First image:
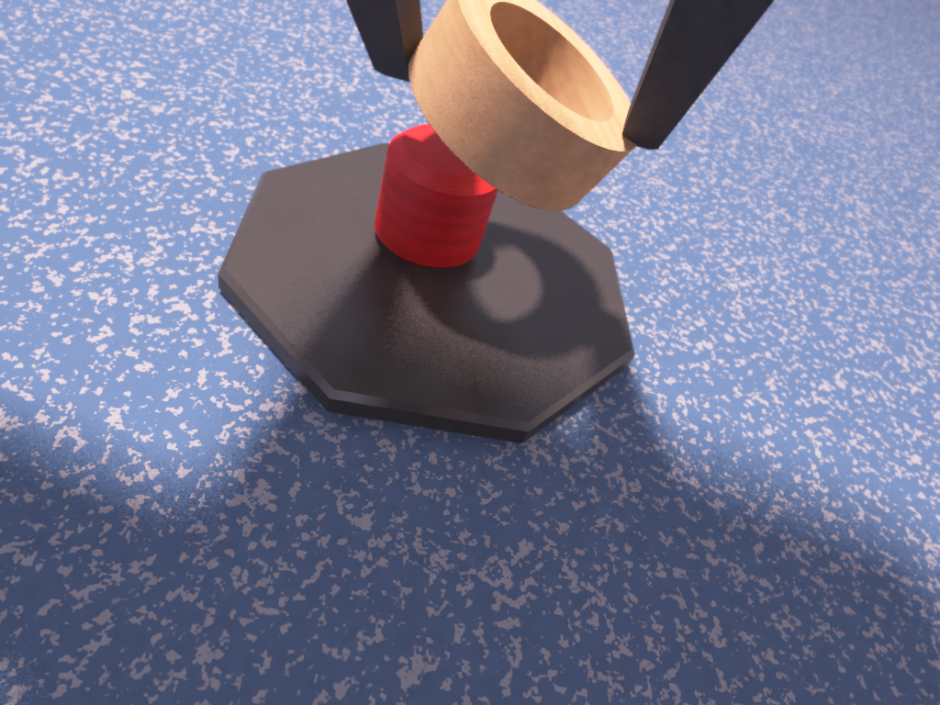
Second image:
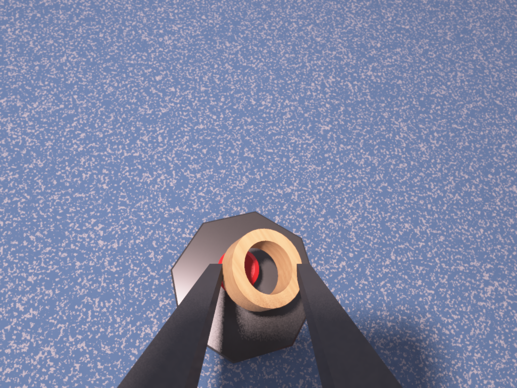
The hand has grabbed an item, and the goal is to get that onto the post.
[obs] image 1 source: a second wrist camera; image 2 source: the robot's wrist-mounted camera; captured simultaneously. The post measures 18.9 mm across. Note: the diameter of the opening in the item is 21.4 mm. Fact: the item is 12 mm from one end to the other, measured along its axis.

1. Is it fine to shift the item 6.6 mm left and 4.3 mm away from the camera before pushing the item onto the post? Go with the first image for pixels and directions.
No. Swing the item's top 21° left, pivoting on its leading end. Then make that move, and push it straight on.

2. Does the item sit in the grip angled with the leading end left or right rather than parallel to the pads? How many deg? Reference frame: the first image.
26° left
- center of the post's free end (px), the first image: [449, 149]
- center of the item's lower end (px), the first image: [500, 127]
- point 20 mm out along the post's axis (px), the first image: [482, 19]
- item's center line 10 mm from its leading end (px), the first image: [545, 73]
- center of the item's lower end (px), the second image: [255, 272]
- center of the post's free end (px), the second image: [238, 268]
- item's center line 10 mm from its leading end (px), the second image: [266, 267]
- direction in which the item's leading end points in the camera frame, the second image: [-0.44, 0.37, 0.82]
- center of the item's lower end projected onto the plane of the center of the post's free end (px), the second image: [254, 276]
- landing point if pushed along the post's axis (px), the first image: [485, 175]

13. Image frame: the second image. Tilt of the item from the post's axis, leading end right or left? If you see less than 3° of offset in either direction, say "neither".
left

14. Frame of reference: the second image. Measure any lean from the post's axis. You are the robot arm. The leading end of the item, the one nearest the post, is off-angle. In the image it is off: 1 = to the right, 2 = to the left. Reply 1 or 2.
2
